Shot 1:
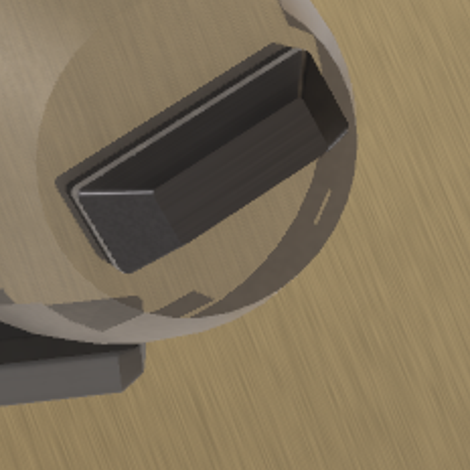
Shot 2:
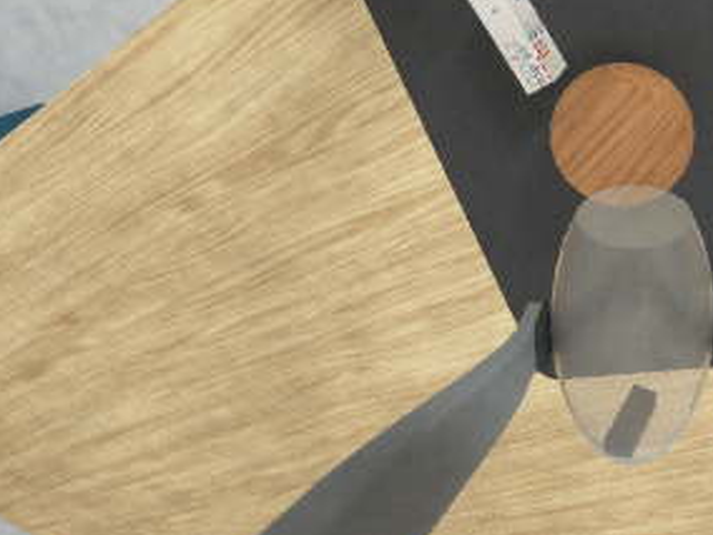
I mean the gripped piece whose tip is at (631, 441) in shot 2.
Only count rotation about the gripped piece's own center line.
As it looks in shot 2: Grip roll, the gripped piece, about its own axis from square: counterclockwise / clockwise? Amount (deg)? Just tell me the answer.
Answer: Clockwise, 24 degrees

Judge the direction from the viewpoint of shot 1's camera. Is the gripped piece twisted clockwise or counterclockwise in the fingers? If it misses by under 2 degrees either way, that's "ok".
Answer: Counterclockwise

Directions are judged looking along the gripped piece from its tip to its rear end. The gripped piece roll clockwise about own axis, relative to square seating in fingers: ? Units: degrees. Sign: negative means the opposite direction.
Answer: -24
